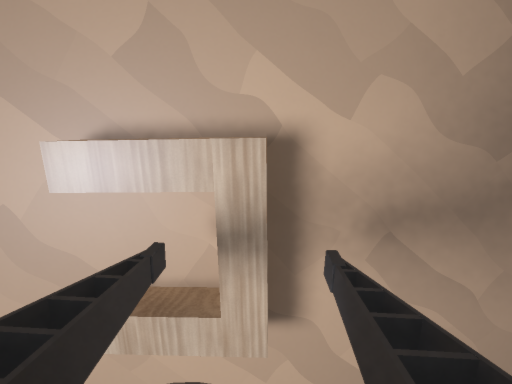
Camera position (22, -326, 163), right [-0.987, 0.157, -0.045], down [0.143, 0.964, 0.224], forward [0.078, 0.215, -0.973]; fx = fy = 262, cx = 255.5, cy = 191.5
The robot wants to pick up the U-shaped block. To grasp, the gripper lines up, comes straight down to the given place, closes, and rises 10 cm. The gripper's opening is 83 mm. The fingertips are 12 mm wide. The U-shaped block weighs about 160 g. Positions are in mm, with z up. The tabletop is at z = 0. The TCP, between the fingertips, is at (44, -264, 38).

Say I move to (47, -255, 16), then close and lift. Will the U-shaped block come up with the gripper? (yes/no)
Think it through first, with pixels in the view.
Open fingertips: (177, 252) and (313, 259)
Their height above the table: 16 mm
Way in: clear.
The fingers overlap it by 15 mm from their tips.
Width at the pads: 27 mm
Once gripped, the pads press on it head-on.
Weight: about 160 g
Center of mass: (190, 246), 35 mm horizontally from the middle of where it's gripped
The pads can hold that.
Answer: yes

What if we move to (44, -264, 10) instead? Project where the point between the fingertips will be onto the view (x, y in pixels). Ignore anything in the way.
(248, 237)

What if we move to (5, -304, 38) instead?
(311, 172)
